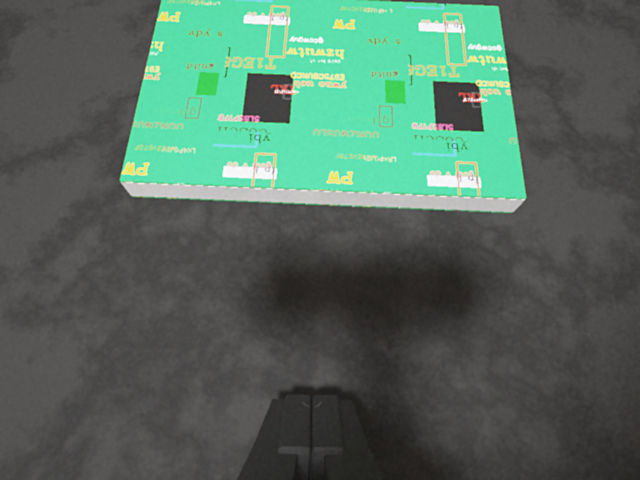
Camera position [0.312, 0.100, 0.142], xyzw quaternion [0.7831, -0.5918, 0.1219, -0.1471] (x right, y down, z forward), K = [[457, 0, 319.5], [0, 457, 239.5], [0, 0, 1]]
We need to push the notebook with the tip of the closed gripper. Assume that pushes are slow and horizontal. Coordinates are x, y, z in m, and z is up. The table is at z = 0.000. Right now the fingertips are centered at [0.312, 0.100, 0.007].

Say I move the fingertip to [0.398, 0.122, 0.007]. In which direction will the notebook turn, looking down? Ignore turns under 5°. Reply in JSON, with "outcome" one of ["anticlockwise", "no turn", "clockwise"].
{"outcome": "no turn"}

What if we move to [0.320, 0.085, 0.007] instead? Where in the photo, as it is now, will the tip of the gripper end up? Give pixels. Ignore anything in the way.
[370, 410]

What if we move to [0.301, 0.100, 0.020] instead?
[298, 474]

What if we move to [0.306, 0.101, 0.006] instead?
[302, 446]
